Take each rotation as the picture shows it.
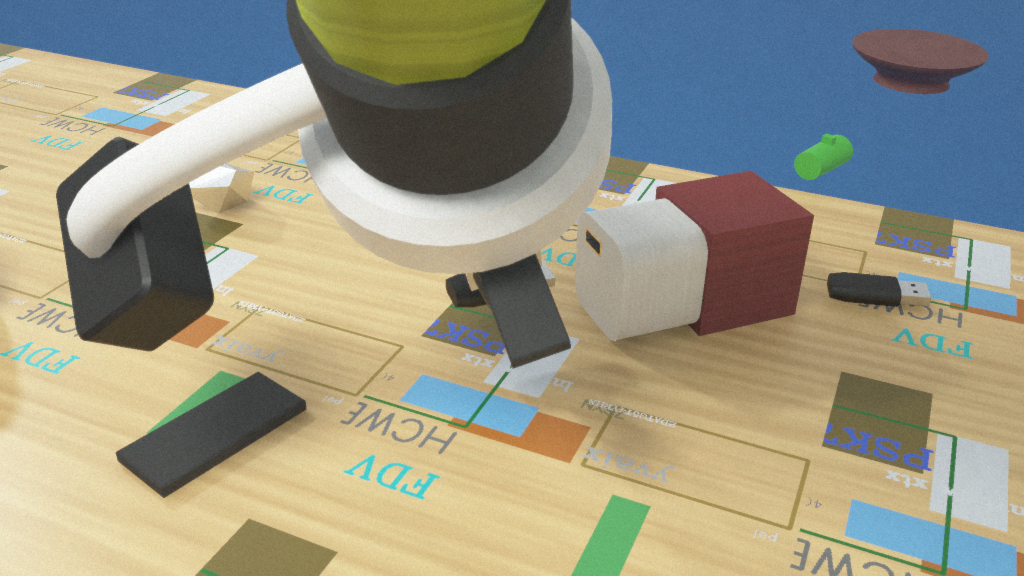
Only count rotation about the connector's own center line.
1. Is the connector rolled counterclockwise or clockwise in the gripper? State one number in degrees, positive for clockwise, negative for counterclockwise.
-25
